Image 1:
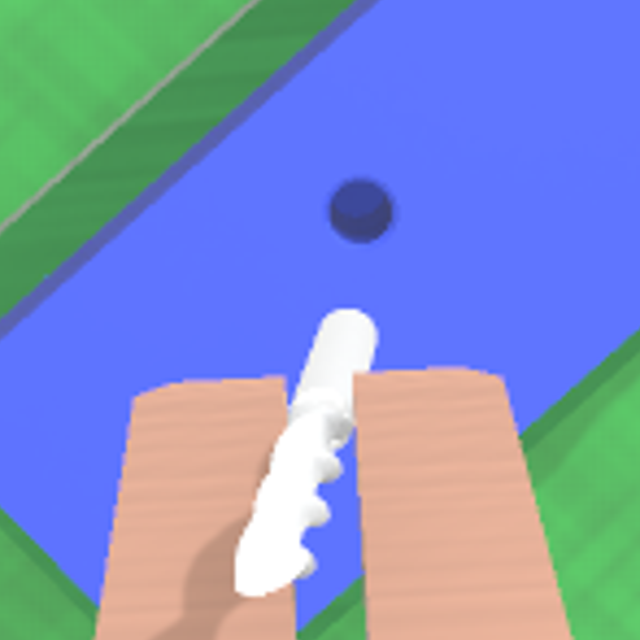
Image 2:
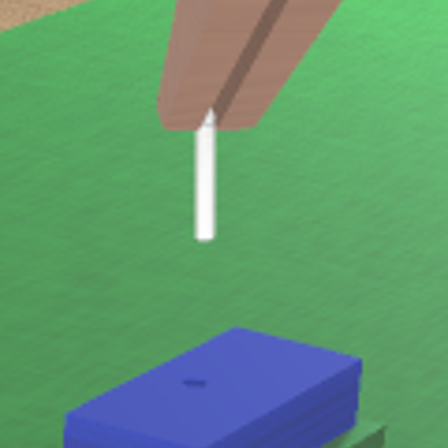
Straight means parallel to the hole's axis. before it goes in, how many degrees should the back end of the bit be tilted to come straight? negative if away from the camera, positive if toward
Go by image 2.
-1.8°
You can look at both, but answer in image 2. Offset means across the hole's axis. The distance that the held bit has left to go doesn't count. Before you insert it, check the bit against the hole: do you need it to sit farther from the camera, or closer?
Farther
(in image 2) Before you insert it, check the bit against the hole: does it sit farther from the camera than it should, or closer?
Closer
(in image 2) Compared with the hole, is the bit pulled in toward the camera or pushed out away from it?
Pulled in
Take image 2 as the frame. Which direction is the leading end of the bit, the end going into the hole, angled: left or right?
right
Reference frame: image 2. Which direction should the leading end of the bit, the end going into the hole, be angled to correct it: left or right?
left
